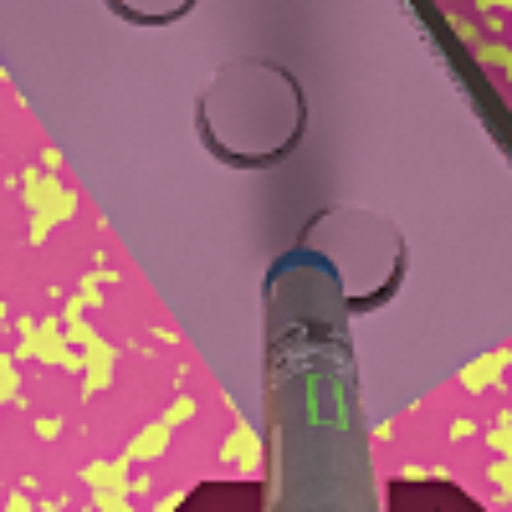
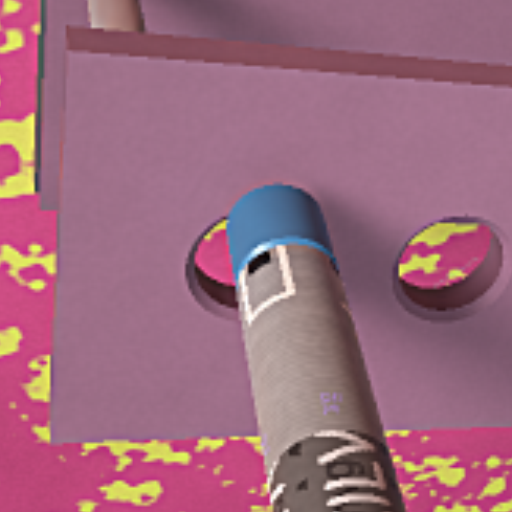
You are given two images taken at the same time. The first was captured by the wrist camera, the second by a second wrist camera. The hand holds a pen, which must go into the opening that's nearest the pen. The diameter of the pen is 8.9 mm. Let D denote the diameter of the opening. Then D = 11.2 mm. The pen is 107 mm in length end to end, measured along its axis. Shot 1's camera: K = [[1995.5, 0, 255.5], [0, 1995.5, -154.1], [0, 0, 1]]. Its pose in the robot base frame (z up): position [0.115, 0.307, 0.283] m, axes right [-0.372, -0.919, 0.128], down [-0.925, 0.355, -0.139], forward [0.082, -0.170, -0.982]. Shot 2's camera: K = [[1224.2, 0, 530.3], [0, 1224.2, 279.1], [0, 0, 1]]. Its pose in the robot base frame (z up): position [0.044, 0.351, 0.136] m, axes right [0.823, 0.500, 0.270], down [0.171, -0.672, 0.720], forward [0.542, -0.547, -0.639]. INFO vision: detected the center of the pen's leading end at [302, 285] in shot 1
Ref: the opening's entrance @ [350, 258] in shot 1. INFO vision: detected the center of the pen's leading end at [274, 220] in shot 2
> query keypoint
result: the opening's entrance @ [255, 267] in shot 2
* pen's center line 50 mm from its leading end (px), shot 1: [314, 413]
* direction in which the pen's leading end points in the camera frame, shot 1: [0.00, -0.01, 1.00]
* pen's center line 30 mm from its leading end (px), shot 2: [323, 439]
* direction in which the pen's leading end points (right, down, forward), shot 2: [-0.28, -0.57, 0.77]
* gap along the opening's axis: 0.14 cm
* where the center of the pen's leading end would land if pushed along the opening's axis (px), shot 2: [272, 212]
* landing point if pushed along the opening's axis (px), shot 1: [303, 282]

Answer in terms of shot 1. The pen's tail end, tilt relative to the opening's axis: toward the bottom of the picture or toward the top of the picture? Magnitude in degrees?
down, 1.4 degrees

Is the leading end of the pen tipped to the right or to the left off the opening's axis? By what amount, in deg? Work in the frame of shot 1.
left, 2.6 degrees

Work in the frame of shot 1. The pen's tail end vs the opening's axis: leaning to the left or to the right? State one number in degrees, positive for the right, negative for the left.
2.6

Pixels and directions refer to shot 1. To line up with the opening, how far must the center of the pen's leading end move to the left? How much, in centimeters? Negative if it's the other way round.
-0.54

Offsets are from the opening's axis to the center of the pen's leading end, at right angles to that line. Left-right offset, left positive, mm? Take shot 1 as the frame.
5.4 mm

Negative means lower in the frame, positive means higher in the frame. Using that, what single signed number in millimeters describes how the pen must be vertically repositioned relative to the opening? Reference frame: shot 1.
+2.9 mm

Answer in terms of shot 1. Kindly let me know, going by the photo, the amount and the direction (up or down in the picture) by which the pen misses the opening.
Down, 2.9 mm

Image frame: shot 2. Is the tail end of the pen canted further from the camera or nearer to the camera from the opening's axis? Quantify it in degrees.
further, 0.3 degrees

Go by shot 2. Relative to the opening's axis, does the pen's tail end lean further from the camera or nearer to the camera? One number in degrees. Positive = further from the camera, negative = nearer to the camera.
0.3

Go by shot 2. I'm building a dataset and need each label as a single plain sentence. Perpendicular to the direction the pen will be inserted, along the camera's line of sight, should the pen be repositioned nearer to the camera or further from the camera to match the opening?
It should be repositioned further from the camera.

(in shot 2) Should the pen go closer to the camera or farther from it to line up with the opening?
Farther
